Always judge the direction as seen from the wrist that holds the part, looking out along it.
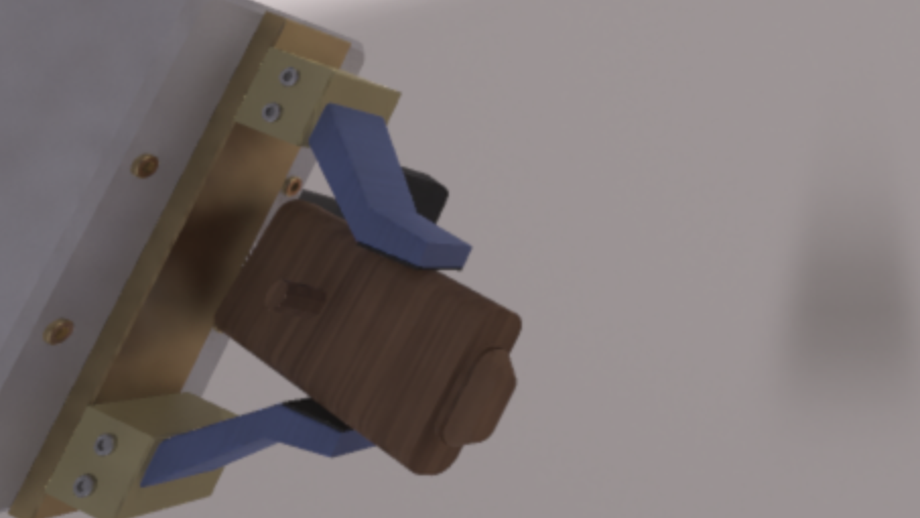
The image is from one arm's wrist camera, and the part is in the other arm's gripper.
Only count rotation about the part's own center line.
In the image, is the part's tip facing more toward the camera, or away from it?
Toward
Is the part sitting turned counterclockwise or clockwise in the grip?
Counterclockwise
